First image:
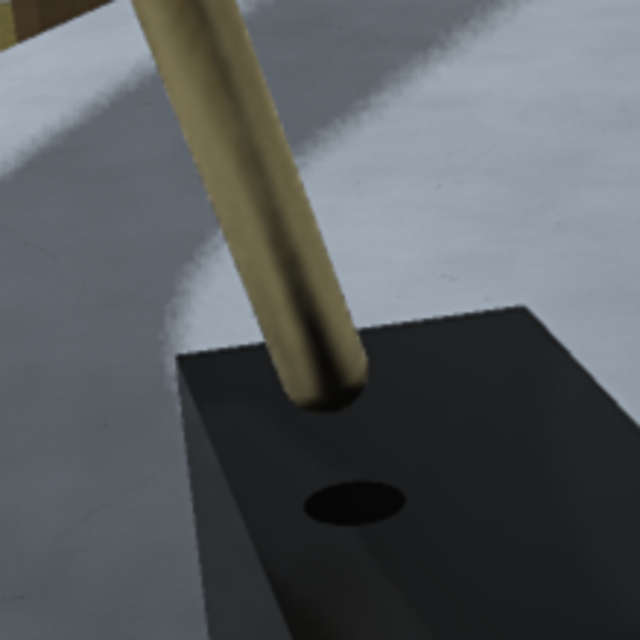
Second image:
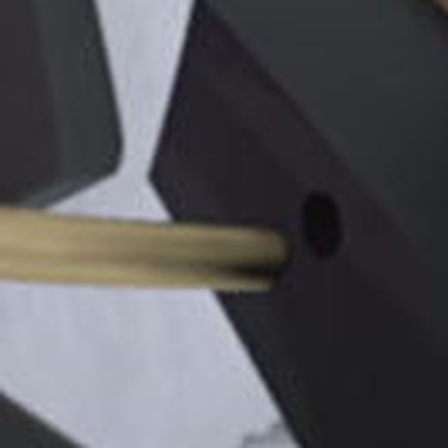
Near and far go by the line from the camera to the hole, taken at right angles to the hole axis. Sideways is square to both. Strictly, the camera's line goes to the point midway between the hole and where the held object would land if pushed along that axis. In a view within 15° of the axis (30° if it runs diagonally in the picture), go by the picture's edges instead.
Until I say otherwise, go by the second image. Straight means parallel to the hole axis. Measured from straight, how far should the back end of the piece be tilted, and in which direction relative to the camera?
10°, away from the camera
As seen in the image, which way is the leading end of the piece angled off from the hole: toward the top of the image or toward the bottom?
bottom
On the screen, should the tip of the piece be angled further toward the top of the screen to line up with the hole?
Yes
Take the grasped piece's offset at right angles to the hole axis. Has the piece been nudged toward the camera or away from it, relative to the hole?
Toward it
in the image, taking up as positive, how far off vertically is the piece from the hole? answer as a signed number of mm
-2.6 mm
